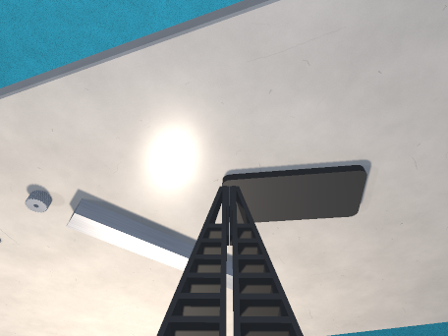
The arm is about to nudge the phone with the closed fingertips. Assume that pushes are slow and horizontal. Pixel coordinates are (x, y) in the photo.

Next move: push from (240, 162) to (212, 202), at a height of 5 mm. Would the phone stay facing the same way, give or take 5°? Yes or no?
No
